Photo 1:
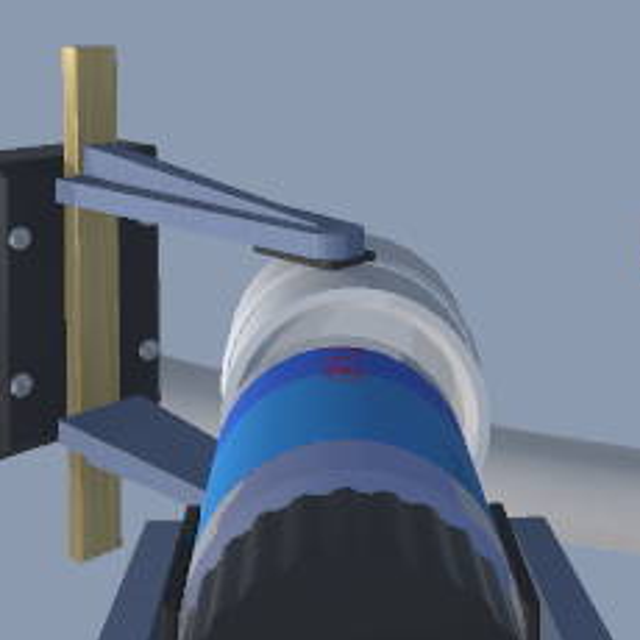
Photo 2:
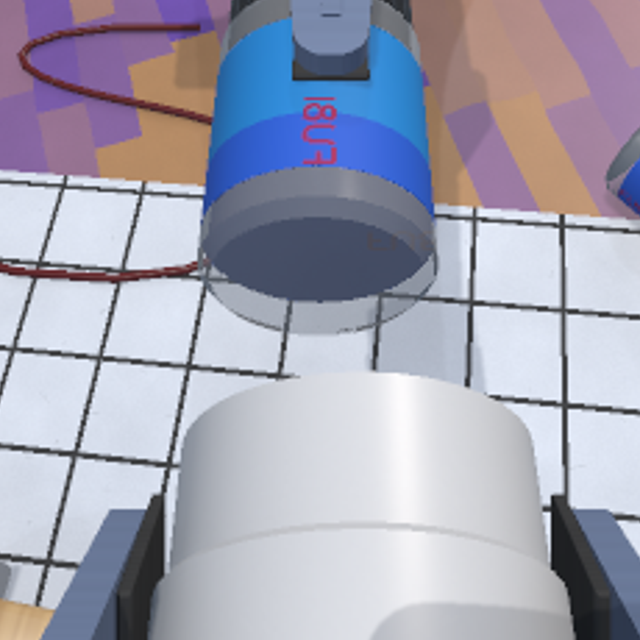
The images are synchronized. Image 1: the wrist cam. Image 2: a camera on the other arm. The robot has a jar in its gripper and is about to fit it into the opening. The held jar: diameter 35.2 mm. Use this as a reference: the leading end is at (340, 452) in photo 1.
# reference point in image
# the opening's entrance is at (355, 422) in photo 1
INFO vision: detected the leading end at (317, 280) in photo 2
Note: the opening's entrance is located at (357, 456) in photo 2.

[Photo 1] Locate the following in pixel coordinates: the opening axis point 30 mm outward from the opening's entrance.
(364, 510)

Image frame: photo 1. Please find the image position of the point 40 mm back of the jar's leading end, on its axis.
(349, 617)

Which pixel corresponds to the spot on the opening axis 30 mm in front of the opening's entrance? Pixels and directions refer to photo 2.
(353, 257)

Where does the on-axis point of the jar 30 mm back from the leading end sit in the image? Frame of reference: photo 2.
(319, 121)

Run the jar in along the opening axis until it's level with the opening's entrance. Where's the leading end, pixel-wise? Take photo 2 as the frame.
(315, 446)

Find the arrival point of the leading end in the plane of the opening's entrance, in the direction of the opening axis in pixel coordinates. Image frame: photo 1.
(336, 390)

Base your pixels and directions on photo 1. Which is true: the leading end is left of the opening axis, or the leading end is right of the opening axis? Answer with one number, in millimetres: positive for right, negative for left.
-2.8

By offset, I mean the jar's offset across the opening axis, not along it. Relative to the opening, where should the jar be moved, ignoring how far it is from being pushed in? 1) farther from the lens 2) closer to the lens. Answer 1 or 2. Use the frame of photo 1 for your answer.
1
